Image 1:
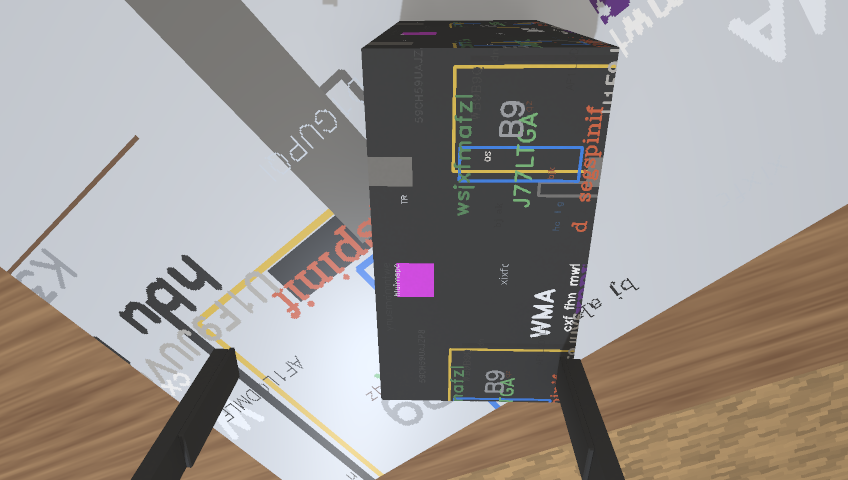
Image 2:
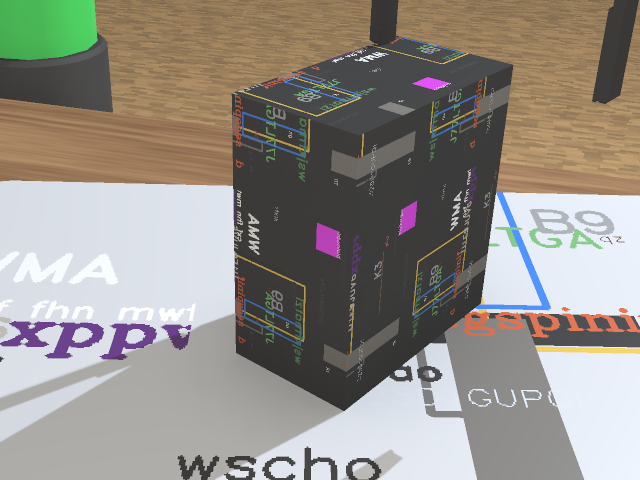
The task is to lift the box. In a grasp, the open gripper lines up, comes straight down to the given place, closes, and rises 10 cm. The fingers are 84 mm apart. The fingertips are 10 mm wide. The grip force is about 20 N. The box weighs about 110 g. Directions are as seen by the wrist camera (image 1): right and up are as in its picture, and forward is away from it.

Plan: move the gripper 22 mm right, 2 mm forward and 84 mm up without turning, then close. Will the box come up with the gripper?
Yes.
